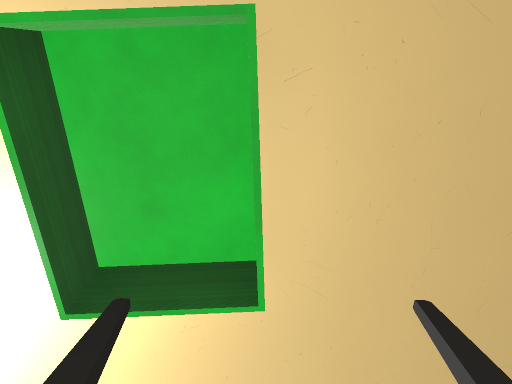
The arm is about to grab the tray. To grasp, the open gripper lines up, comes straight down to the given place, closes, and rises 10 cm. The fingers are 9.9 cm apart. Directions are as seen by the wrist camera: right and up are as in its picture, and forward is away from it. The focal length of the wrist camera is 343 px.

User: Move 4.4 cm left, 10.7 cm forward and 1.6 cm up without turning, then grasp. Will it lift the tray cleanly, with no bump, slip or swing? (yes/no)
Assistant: yes

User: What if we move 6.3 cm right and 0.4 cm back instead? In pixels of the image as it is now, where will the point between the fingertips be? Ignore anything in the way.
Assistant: [461, 306]

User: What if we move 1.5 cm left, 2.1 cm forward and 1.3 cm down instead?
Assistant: [235, 318]

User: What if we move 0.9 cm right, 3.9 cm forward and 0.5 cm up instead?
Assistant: [288, 263]

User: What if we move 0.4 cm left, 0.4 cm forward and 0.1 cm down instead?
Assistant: [261, 301]

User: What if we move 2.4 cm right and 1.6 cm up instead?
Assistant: [342, 256]

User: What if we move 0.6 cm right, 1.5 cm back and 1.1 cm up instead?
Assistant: [297, 281]

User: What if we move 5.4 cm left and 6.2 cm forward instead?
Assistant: [166, 264]

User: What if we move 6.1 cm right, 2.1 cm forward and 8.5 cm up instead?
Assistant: [420, 79]
